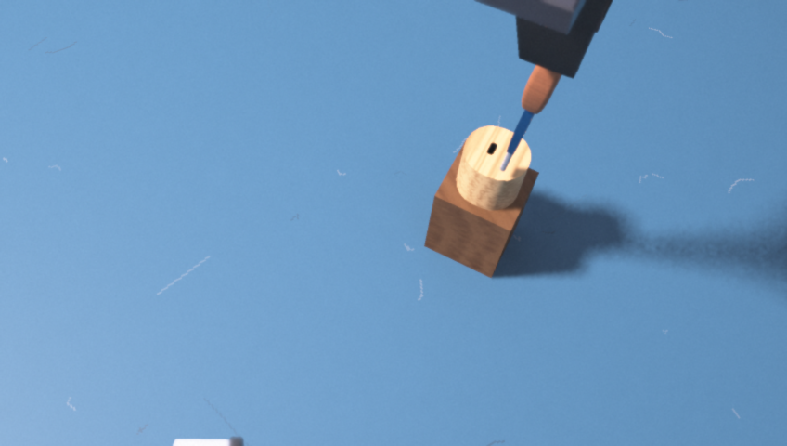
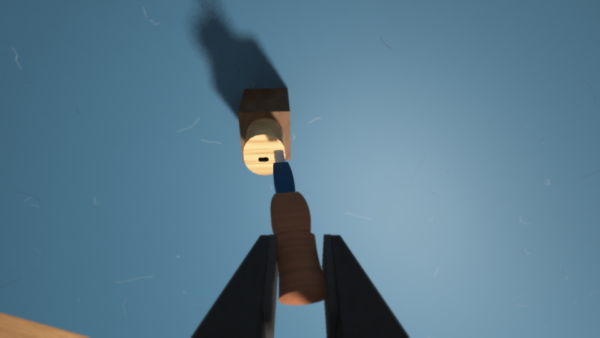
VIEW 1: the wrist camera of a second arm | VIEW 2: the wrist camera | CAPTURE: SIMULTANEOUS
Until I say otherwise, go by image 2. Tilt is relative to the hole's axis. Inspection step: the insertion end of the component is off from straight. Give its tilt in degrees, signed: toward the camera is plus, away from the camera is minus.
-3.8°
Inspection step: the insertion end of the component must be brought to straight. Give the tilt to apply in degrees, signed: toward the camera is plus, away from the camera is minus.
3.8°
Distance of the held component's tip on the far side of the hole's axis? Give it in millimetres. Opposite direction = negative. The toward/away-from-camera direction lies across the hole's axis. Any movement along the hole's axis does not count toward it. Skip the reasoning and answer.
-7.9
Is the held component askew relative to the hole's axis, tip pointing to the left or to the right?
left
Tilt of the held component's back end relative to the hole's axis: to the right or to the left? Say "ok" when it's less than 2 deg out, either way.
right
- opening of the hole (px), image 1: [492, 148]
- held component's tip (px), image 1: [504, 165]
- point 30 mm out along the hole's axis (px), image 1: [507, 99]
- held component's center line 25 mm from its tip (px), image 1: [520, 131]
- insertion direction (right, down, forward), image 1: [-0.06, 0.46, 0.88]
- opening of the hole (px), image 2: [263, 159]
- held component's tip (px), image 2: [278, 151]
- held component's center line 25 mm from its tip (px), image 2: [282, 174]
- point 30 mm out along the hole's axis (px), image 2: [261, 190]
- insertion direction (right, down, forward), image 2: [-0.06, -0.51, 0.86]
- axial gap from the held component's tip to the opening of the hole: 5.5 mm
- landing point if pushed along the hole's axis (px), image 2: [278, 146]
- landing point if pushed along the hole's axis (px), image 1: [501, 173]
